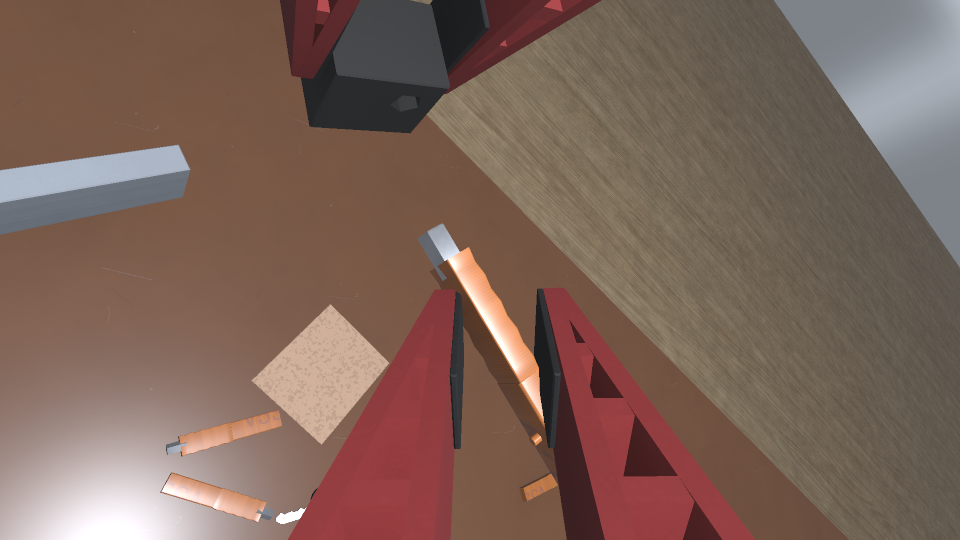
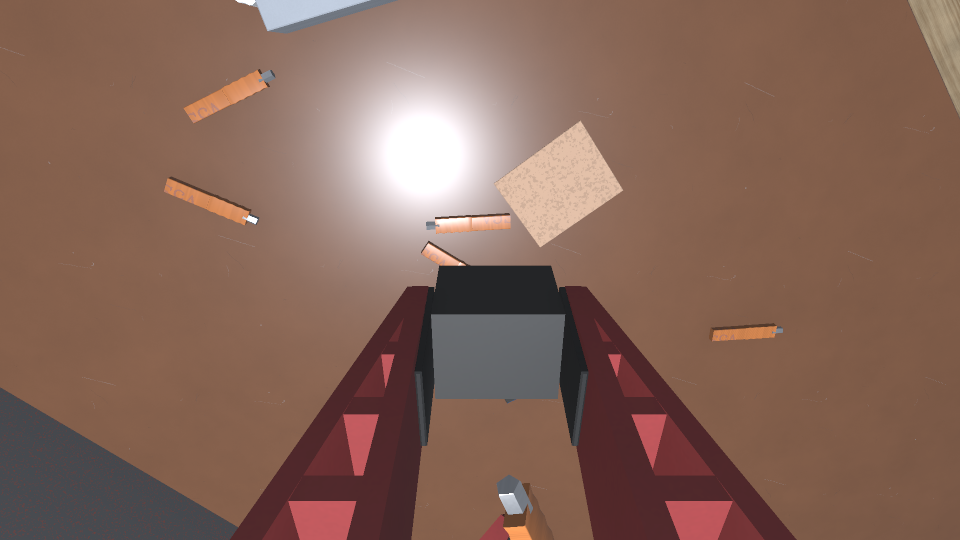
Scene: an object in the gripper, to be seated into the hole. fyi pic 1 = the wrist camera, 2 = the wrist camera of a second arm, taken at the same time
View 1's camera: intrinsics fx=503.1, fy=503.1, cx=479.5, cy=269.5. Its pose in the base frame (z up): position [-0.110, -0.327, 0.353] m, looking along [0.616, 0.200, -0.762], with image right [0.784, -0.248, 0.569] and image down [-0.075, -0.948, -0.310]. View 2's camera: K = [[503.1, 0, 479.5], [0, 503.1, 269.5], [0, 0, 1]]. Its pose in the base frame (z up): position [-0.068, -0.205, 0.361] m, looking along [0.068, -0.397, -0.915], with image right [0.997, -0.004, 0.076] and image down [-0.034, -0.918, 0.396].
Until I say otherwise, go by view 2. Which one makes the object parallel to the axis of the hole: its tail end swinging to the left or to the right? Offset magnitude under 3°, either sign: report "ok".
left

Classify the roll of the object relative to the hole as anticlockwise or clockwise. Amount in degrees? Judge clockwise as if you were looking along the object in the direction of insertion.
11° anticlockwise

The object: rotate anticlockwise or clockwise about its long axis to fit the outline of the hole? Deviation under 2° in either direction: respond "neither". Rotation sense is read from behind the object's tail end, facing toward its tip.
clockwise

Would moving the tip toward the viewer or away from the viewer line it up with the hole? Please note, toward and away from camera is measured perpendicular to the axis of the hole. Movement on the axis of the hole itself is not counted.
away

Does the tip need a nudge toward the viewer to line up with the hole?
no

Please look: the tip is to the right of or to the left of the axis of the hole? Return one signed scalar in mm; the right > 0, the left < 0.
-1.8

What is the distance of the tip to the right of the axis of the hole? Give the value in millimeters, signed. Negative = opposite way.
-1.8

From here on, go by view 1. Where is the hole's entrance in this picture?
[406, 103]

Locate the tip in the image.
[431, 230]

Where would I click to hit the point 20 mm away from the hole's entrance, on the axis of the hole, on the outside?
[425, 191]

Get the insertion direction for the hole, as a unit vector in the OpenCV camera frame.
[-0.22, -0.96, 0.16]

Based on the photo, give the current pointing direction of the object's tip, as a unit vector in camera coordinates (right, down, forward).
[-0.51, -0.86, -0.02]

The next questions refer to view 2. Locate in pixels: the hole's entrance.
[519, 376]

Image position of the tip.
[507, 485]

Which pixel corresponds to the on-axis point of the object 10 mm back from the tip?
[521, 513]

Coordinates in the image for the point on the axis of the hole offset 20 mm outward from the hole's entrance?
[516, 446]

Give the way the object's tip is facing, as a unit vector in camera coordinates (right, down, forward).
[-0.35, -0.85, -0.39]

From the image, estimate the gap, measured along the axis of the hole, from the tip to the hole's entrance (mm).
29.3

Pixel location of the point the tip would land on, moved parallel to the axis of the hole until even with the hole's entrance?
[510, 384]

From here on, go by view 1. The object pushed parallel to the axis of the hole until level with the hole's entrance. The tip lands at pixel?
[402, 95]

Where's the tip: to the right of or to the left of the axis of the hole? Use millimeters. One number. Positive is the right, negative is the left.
-0.5
